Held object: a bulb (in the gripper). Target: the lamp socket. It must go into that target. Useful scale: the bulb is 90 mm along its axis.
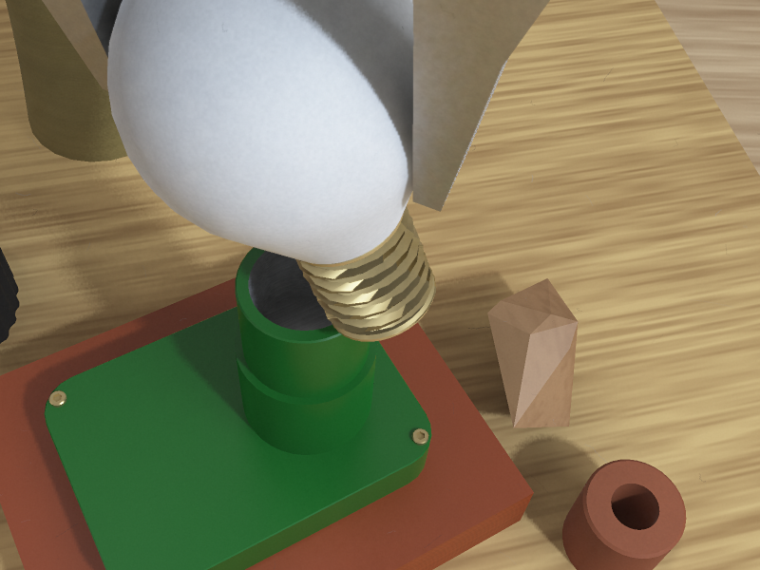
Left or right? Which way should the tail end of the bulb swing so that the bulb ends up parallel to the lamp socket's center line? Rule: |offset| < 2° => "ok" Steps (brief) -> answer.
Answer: Leading end at [382, 299]
50 mm back along its center line: [300, 126]
If it were straight, that would be at [397, 147]
The difference has a component of 98.3 px left
At about 5.46 px/mm, that's 98.3 / 5.46 = 18.0 mm
Its tail end leans asin(18.0 / 50) = 21° that way, so its leading end points right
Answer: Right

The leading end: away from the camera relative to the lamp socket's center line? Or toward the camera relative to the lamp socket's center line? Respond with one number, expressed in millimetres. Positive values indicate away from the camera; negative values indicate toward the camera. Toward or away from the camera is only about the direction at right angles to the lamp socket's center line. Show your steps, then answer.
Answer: Leading end at [382, 299], lamp socket at [305, 282]
Gap along the axis ≈ 9.3 mm
Pushed straight in, it lands at [380, 321]
Its miss has a component of 36.3 px toward the camera
Scale that way ≈ 3.58 px/mm
Offset = 36.3 / 3.58 = 10.1 mm
Answer: -10.1

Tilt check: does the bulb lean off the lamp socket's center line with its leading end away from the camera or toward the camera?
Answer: Toward

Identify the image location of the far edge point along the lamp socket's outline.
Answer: [307, 237]

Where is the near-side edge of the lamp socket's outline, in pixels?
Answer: [302, 330]

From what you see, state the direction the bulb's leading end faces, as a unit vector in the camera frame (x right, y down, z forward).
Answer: [0.31, 0.66, 0.69]

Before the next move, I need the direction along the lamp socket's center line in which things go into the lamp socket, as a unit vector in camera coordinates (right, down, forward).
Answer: [-0.05, 0.56, 0.83]
